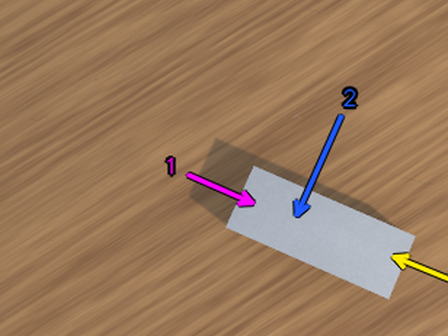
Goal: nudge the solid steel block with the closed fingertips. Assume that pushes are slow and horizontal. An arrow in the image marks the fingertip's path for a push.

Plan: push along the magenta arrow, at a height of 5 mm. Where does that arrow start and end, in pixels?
From [188, 175] to [252, 202]

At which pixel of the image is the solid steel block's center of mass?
[321, 233]

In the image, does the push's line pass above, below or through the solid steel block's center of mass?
Through it

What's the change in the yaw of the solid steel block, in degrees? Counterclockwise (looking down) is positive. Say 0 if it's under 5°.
0
